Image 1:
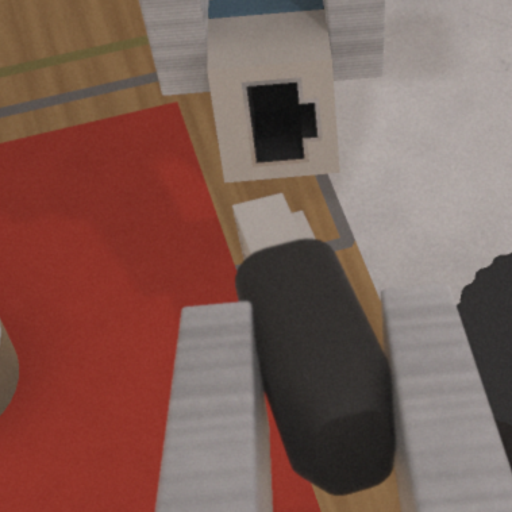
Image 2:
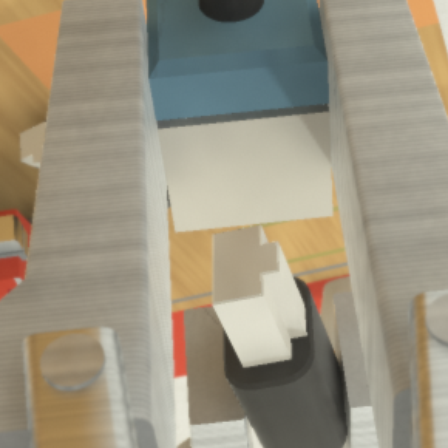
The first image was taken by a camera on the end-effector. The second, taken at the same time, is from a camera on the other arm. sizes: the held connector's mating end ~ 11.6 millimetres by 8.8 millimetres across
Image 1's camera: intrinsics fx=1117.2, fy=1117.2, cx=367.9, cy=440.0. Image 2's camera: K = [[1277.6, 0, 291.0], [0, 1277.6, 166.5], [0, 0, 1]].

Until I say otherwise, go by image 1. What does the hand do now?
Swing the held connector's back end 11 degrees left, pivoting on its tip. Turn it 3 degrees clockwise, as seen from its back end. Shift the held connector 2.5 mm right and 3.8 mm to the near side. Then push it straight in.
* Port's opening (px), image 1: (276, 123)
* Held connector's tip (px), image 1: (264, 235)
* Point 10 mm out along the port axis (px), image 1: (278, 160)
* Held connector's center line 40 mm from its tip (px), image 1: (347, 438)
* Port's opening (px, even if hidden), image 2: (248, 164)
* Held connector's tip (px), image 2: (236, 263)
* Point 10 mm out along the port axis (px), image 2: (254, 221)
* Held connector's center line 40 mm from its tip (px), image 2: (309, 421)
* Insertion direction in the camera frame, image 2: [-0.04, -0.68, -0.73]
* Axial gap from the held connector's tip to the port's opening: 22.1 mm
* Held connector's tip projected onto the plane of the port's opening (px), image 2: (222, 143)
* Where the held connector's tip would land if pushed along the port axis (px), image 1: (260, 148)

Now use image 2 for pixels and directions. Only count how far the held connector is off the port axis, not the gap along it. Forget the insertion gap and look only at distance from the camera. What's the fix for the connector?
Move it toward the camera.

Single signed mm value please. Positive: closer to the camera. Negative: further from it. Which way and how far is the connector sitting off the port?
-3.7

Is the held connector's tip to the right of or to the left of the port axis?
Left

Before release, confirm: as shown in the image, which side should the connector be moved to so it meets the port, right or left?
Right

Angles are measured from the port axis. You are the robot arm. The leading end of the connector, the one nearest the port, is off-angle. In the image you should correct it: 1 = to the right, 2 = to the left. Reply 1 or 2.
1

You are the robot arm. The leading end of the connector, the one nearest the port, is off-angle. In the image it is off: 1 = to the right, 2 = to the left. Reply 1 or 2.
2
